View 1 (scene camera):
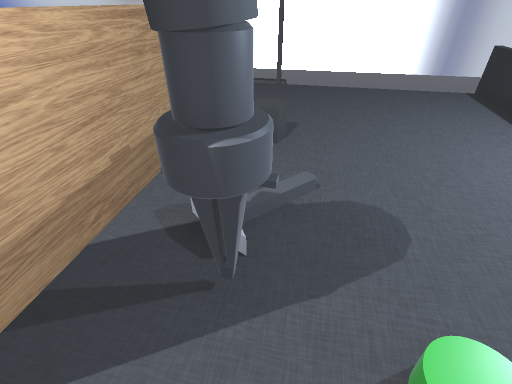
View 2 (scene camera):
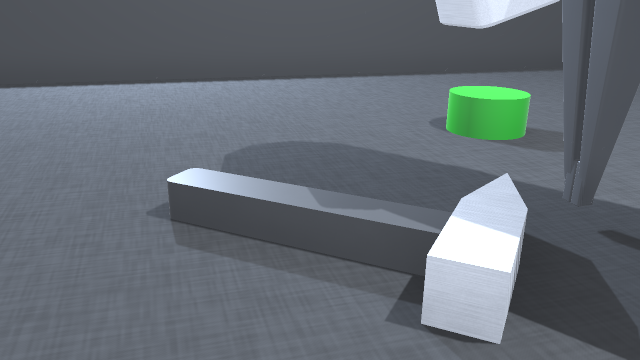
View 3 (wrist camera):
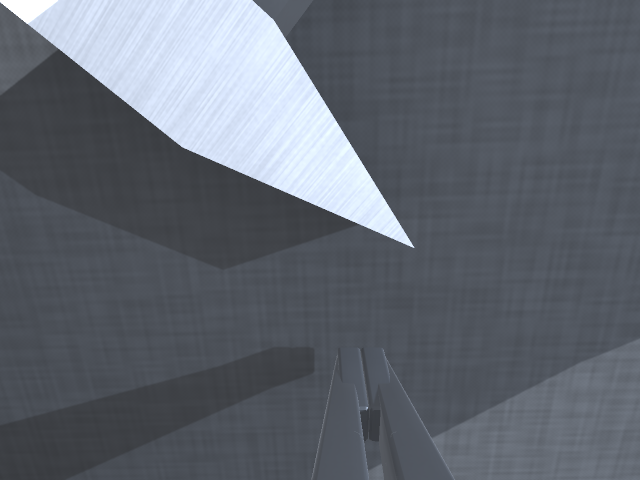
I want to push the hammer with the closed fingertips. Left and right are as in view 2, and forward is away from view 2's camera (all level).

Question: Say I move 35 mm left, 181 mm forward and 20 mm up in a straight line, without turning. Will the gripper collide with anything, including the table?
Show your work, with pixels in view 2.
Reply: Path of the gripper's tip: [577, 202] to [441, 99]
Height above the table: 12 mm to 31 mm
Nothing is in the way.
Answer: No
